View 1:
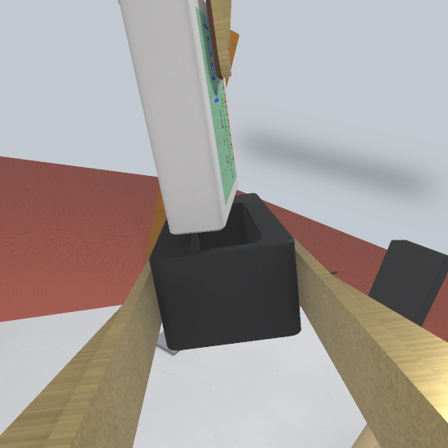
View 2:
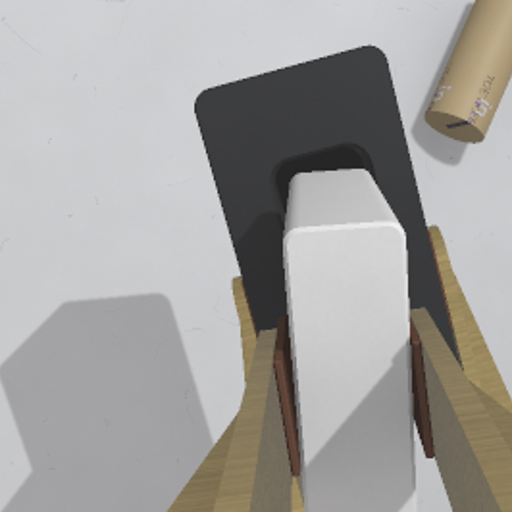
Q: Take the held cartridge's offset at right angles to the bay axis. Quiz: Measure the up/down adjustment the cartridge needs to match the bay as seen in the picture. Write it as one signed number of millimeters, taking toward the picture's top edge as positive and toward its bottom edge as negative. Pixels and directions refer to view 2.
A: +1.9 mm

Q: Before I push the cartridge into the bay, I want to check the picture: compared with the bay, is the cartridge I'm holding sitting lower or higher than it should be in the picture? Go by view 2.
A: lower

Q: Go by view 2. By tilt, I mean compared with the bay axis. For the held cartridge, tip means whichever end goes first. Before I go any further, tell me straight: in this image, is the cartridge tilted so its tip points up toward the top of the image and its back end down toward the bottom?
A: Yes

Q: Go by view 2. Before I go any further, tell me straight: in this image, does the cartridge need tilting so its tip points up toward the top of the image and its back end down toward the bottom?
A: No

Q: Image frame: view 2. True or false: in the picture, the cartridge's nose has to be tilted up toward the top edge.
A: False

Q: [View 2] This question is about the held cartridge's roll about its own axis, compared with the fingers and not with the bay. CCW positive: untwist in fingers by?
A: +4°

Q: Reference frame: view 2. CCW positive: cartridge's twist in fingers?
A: -4°

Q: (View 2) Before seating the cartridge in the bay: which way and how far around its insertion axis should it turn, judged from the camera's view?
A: counterclockwise 11°

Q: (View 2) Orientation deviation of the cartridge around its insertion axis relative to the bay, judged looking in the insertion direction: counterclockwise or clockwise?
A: clockwise

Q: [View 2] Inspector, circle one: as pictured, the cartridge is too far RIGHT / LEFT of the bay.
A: Left

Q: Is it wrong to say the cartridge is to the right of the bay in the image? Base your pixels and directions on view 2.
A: Yes
